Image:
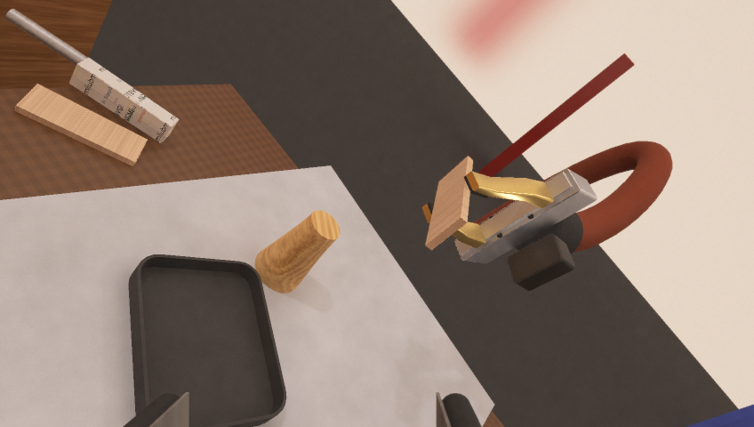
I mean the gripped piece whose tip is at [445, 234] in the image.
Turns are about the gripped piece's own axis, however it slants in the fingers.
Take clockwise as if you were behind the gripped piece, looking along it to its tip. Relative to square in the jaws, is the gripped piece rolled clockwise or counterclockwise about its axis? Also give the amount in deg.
clockwise, 4°

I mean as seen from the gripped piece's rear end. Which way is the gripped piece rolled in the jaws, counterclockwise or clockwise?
clockwise

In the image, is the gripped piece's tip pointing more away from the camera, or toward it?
toward
